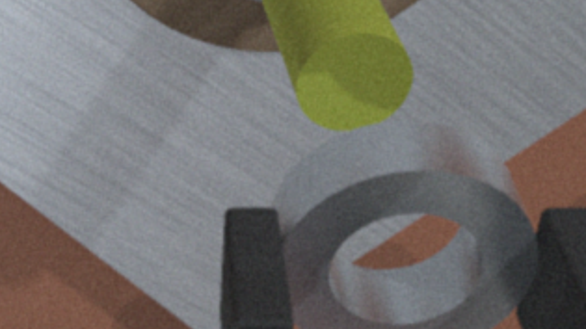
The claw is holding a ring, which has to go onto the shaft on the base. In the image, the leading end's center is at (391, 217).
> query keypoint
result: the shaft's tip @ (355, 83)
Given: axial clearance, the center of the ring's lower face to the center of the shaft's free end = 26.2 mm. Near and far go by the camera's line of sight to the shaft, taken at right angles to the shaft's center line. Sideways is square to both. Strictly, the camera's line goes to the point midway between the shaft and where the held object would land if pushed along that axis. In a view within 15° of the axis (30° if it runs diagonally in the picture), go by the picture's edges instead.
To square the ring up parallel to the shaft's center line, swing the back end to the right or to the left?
Right

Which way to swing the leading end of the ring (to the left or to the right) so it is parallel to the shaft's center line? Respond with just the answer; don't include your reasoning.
Left

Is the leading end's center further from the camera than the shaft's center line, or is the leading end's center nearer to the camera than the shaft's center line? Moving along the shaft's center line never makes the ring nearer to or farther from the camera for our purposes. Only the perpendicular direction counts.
Further

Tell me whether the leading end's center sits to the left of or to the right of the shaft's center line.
Left

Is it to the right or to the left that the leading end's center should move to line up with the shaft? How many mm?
2.6 mm right
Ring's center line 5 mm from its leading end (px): (398, 244)
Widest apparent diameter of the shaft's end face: 120 px
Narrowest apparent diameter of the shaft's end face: 93 px
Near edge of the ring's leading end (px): (353, 128)
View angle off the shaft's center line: 38.0°
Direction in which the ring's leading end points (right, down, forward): [0.00, -0.55, 0.83]
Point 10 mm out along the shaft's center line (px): (373, 124)
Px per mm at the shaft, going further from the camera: 5.4
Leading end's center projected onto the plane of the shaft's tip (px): (342, 98)
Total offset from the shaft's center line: 3.0 mm
